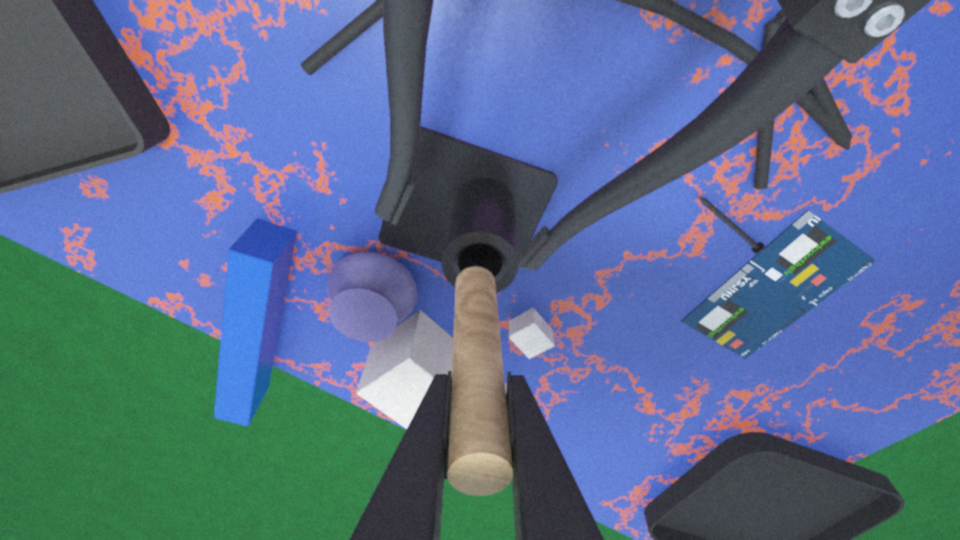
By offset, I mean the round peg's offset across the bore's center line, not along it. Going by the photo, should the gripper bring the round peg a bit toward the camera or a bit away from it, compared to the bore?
A bit toward the camera, 1.7 mm.

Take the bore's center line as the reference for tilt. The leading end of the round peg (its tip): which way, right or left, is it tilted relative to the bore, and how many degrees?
Left, 3°

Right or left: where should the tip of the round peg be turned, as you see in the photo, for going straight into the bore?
right

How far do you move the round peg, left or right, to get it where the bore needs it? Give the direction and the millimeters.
1.3 mm right

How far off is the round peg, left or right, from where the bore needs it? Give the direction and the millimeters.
1.3 mm left

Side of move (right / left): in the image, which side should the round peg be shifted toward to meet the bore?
Right

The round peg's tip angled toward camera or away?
away
